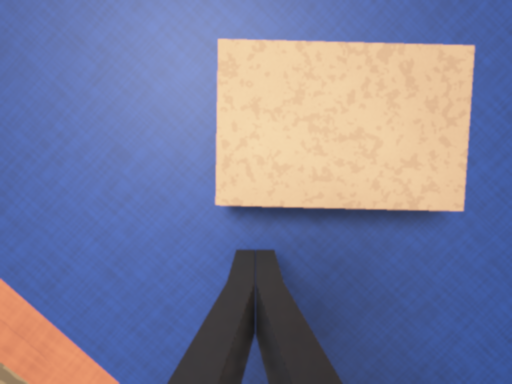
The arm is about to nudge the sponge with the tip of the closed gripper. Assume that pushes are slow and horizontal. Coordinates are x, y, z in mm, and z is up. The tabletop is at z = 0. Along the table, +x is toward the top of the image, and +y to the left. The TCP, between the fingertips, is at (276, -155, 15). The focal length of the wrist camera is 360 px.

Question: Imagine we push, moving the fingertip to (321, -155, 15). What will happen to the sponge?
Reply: It slides, and turns clockwise by about 20° (seen from above).
